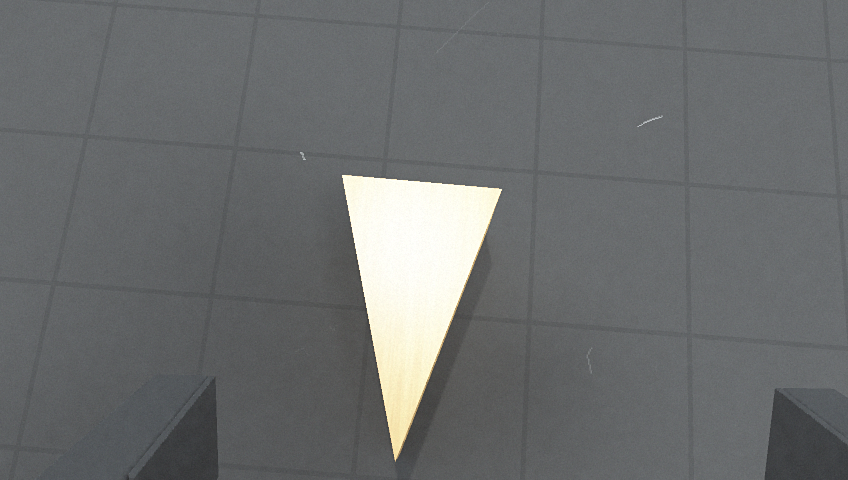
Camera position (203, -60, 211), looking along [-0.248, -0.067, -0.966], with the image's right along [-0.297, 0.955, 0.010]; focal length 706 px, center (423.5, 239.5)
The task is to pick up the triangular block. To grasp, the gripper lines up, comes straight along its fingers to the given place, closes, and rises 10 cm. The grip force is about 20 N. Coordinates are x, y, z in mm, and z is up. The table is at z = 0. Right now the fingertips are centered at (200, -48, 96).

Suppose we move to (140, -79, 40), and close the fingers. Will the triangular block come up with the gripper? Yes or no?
Yes

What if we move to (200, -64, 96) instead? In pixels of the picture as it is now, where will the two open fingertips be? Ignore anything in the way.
(125, 396) and (671, 408)

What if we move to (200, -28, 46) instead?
(363, 454) and (751, 463)

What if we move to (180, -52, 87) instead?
(255, 305) and (744, 316)

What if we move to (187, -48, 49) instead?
(295, 369) and (678, 377)

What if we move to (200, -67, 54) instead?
(188, 397) and (589, 405)
